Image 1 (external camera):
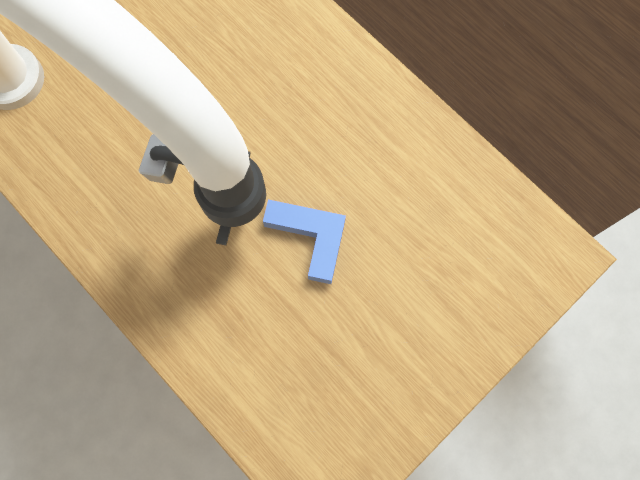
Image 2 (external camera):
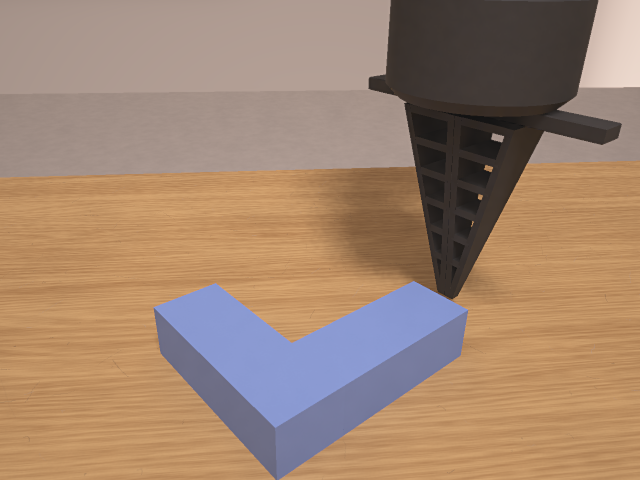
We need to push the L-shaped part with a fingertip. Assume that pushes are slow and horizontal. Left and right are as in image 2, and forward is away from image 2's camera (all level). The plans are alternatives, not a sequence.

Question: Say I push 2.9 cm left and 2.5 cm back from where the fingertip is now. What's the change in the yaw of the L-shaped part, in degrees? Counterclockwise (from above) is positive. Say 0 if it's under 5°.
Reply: 0

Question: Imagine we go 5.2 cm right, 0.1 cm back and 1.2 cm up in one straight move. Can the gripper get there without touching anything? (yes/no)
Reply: yes

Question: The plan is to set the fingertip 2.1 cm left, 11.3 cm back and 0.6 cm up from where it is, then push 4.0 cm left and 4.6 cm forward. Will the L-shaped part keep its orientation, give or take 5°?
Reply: Yes
